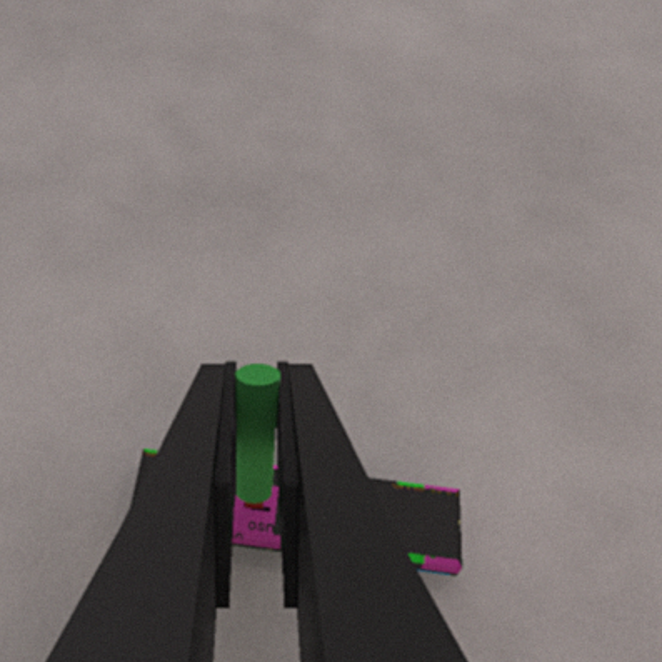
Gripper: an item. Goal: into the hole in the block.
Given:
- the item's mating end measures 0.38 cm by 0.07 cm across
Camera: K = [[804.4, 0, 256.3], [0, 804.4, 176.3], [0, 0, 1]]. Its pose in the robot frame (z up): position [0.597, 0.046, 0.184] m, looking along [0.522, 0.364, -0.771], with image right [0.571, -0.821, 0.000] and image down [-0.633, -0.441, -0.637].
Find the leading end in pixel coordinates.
(253, 506)
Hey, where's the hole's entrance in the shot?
(260, 508)
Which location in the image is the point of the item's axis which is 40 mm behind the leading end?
(257, 403)
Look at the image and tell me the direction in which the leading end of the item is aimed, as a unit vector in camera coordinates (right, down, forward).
[-0.02, 0.70, 0.72]
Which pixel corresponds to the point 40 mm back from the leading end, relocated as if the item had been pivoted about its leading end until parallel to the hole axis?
(252, 423)
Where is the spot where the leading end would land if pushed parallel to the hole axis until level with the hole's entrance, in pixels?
(253, 507)
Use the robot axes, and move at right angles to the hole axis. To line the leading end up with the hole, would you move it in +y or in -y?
-y
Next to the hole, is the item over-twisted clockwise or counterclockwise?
counterclockwise
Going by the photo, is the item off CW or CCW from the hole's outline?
It's off 7° CCW.
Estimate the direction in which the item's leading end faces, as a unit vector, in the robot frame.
[-0.08, -0.03, -1.00]
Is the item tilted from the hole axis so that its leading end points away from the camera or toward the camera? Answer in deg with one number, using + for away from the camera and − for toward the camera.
-5
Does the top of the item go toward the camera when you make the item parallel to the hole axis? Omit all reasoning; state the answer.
yes
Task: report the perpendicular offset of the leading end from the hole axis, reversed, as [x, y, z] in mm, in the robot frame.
[0.6, -1.1, 0.0]
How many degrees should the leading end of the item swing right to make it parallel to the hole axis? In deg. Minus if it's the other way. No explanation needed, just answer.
1
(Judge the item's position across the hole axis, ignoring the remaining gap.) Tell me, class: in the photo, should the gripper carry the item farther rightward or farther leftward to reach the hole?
It should carry it farther rightward.
